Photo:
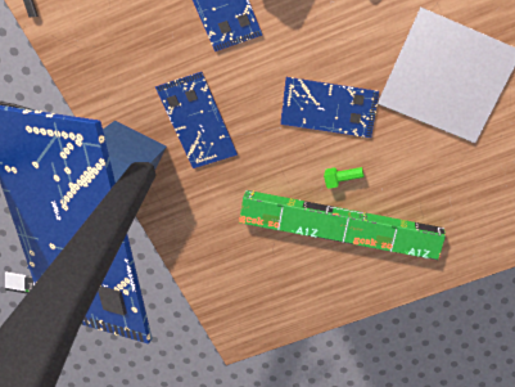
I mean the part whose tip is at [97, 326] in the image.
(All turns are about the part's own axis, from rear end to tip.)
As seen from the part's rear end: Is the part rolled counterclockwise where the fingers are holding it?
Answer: No

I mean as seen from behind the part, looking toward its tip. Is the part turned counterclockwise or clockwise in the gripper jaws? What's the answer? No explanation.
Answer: Clockwise
